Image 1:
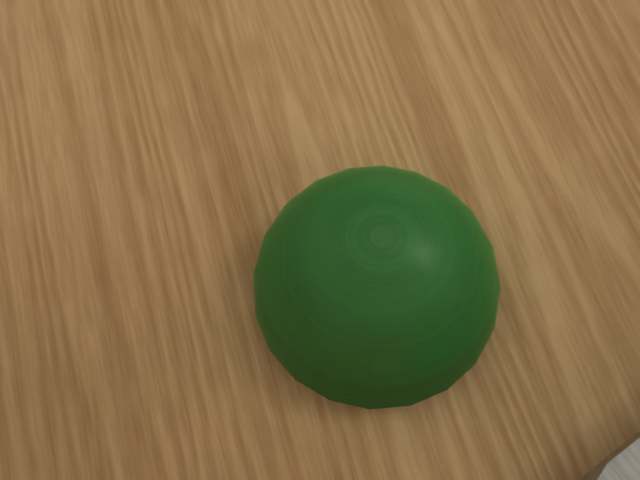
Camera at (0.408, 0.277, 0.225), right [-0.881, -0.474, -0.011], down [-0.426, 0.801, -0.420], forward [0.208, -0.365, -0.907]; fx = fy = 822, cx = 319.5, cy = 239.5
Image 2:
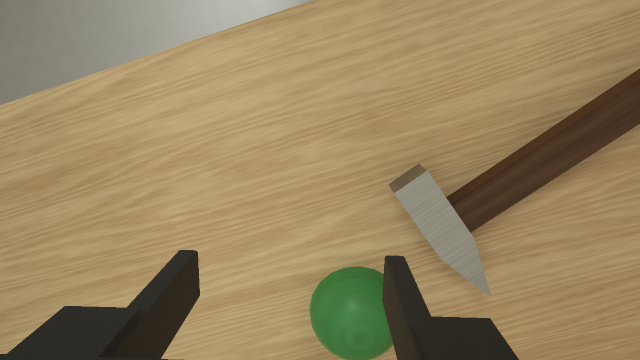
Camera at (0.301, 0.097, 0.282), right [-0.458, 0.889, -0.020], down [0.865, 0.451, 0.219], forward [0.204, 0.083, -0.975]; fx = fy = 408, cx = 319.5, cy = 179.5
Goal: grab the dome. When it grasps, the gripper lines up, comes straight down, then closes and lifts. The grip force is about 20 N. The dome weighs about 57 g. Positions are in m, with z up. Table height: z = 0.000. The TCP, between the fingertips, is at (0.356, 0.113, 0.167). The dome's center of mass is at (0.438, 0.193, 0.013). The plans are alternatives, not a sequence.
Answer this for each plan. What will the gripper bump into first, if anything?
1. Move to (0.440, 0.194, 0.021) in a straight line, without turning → The dome
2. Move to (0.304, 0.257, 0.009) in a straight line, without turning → The hammer
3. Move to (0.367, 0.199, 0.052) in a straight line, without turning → Nothing
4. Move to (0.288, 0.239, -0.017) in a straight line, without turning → The hammer
